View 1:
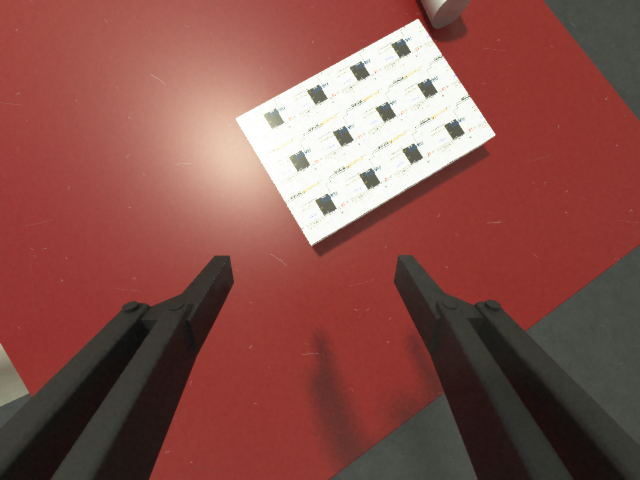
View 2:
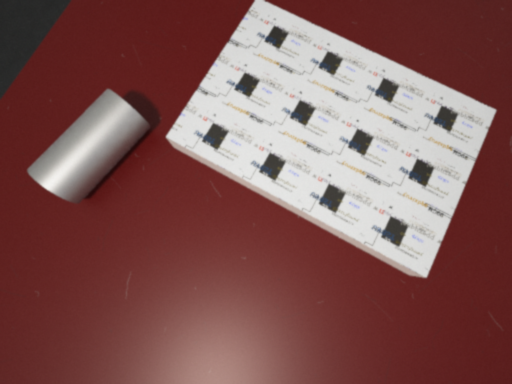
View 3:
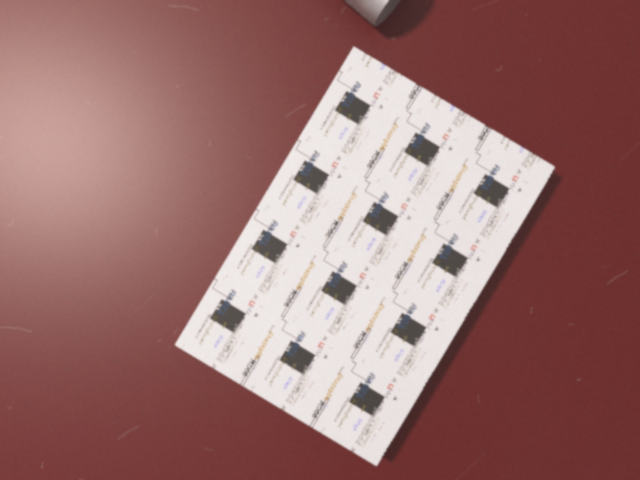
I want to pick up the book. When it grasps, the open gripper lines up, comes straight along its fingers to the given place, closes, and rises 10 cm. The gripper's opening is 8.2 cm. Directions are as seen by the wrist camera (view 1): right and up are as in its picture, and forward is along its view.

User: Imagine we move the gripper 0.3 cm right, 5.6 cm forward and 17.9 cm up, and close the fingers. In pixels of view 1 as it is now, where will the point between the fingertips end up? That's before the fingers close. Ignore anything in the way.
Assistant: (320, 12)

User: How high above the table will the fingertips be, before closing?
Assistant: 10.0 cm

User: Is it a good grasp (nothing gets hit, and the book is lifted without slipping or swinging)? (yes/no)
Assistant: no
